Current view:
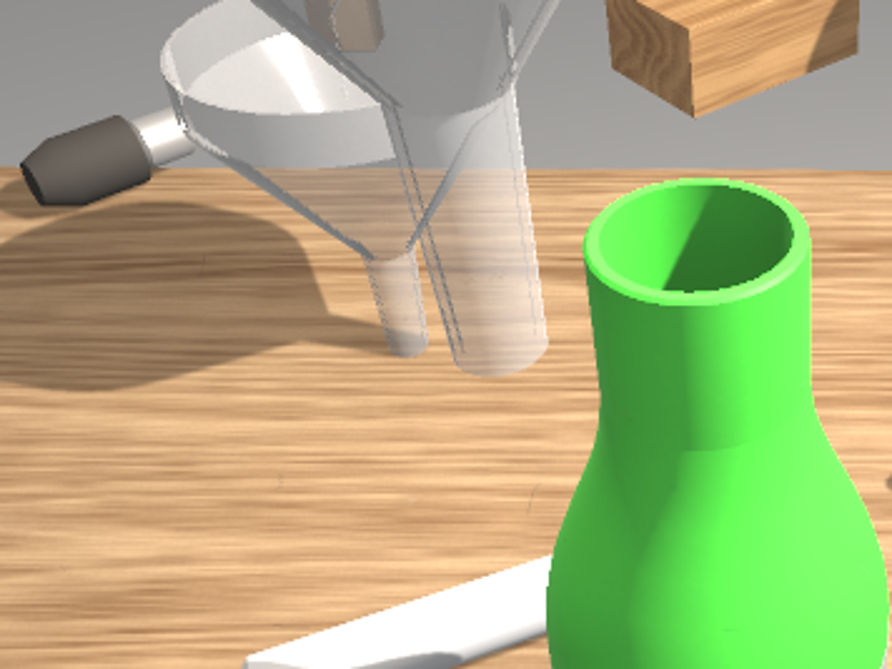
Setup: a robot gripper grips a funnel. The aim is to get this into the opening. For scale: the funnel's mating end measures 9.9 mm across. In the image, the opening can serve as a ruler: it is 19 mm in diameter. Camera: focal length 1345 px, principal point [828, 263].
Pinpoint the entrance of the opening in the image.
[696, 235]

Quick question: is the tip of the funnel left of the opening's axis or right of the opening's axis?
Left

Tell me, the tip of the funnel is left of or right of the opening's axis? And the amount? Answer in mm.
Left, 18.6 mm

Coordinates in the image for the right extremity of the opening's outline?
[792, 225]

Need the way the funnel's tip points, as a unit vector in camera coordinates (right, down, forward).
[0.03, 0.84, 0.55]

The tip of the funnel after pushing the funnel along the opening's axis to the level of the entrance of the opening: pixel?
[502, 356]

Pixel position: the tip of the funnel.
[500, 348]

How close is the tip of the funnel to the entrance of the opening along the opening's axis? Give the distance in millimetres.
0.9 mm

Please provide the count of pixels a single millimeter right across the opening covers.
10.3

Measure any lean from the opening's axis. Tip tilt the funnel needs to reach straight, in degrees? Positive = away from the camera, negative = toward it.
+2°

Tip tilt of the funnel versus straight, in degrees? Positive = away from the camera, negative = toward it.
-2°

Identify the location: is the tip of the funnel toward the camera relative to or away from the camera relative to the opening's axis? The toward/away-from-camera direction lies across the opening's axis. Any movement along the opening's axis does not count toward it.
Toward

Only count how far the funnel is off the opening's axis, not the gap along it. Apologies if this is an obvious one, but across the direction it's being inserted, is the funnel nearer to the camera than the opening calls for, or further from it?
nearer

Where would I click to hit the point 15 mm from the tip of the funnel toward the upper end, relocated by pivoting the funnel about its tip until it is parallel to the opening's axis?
[475, 199]

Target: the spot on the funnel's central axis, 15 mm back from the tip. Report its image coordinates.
[469, 197]

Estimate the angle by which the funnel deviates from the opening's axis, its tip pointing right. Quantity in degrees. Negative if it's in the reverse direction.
2

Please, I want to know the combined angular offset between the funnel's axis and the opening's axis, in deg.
3°
